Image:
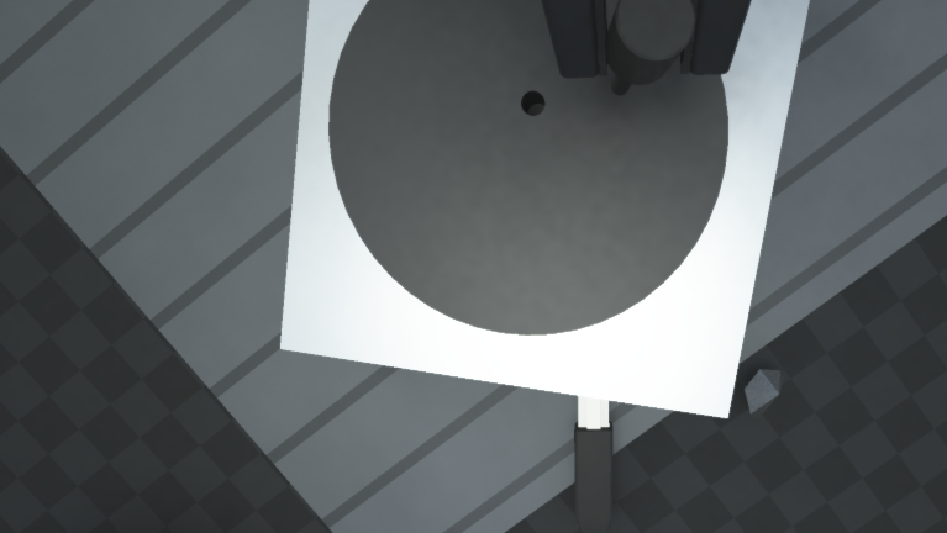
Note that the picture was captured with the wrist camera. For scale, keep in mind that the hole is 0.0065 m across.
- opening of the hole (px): [533, 103]
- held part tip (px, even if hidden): [619, 86]
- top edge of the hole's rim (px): [532, 90]
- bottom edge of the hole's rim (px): [533, 115]
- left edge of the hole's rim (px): [521, 103]
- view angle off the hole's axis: 13°
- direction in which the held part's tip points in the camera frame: [-0.09, -0.15, 0.98]

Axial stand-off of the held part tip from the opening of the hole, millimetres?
Hard to tell when looking along the axis: probably 0 to 17 mm. A side view would settle it.
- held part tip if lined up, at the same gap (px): [529, 95]
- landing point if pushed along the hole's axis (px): [618, 94]

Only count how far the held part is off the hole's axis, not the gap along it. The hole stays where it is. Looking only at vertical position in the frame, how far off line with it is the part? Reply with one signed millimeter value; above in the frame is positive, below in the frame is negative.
+2.2 mm

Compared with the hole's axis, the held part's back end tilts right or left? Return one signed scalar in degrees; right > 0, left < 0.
5

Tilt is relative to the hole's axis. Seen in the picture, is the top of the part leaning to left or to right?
right
